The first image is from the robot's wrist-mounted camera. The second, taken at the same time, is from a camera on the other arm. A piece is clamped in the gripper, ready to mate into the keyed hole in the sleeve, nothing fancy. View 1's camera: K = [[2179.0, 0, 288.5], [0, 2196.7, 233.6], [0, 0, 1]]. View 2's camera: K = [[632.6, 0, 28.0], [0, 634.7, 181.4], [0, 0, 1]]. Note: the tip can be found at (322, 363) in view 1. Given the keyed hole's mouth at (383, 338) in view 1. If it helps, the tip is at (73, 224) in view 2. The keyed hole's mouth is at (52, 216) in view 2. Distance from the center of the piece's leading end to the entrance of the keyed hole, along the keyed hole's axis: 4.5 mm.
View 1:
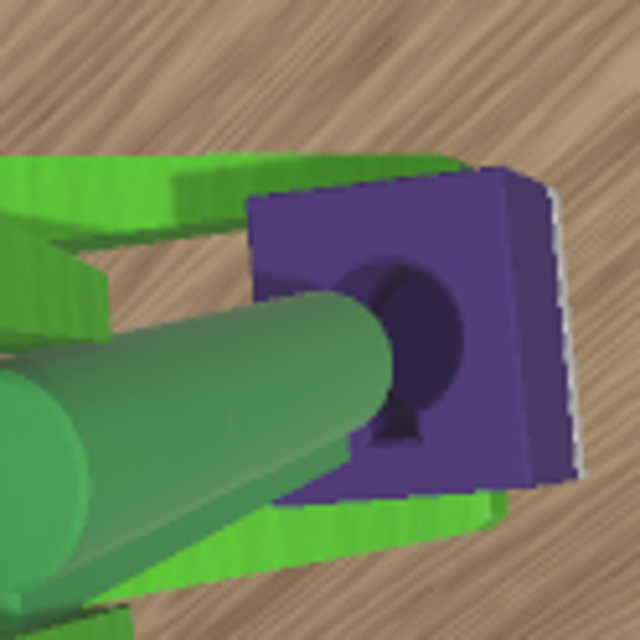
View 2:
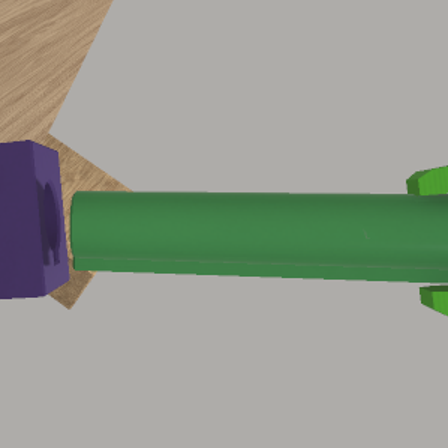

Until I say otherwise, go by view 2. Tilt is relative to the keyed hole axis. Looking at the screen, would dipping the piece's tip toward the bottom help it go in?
Yes
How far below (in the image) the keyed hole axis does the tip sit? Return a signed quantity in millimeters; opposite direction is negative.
1.8
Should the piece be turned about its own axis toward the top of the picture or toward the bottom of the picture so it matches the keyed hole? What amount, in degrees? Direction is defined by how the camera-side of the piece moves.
0.0°
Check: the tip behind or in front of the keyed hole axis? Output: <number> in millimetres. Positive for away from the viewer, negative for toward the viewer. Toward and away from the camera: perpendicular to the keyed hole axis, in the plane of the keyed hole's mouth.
-4.0
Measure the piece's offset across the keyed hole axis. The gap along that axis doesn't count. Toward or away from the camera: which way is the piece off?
Toward the camera
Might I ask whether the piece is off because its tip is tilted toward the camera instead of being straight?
Yes
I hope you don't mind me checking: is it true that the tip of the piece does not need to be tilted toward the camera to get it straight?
Yes
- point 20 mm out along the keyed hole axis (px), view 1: (309, 331)
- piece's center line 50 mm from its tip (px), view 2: (389, 231)
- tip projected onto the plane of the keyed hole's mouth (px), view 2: (48, 226)
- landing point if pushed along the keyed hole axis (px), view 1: (338, 364)
